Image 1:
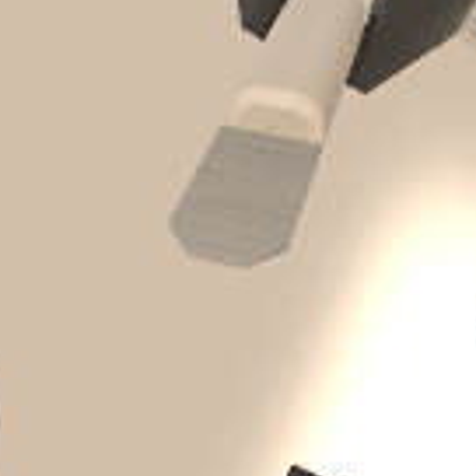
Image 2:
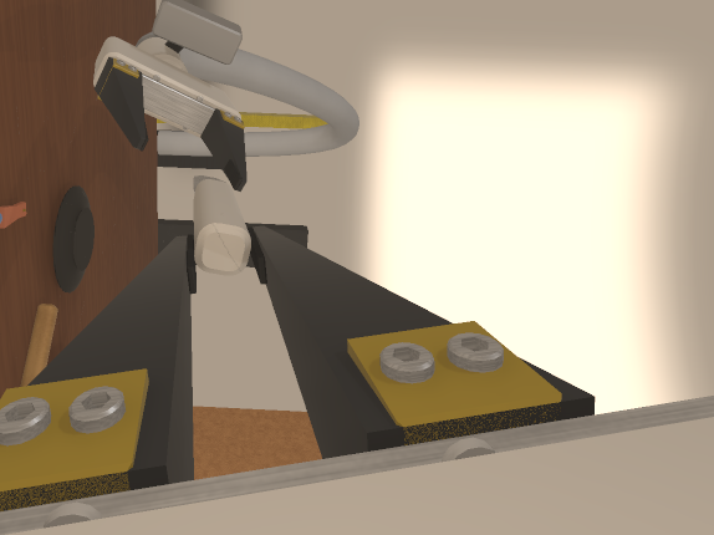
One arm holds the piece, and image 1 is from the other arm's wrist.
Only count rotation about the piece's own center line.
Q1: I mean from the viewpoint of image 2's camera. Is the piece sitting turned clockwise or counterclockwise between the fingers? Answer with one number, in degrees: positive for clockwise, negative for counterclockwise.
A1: +18

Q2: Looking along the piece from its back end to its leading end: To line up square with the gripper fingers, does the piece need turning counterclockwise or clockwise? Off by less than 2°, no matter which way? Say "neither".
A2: counterclockwise

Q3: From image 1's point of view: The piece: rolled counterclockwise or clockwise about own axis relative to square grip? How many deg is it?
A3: counterclockwise, 18°

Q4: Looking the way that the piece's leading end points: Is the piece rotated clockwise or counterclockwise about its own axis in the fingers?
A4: clockwise
